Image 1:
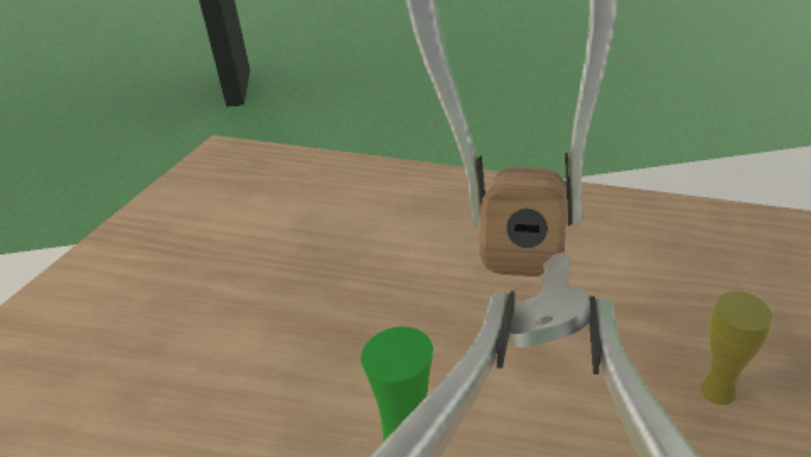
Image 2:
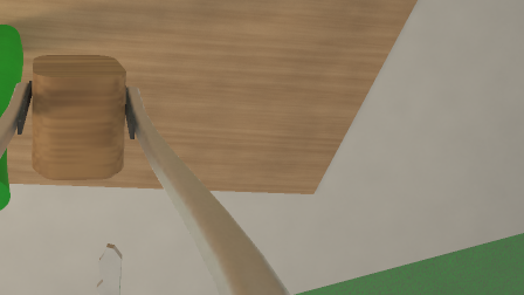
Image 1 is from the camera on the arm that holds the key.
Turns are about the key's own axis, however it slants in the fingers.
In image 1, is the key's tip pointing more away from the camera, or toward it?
away
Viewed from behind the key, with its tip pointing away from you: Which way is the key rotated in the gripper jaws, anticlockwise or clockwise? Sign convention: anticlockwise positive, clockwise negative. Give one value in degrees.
+20
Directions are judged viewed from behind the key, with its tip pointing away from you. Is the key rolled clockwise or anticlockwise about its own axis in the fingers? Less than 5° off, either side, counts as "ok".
anticlockwise
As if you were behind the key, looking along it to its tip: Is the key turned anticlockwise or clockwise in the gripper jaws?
anticlockwise
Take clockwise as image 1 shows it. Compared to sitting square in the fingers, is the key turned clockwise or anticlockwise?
anticlockwise
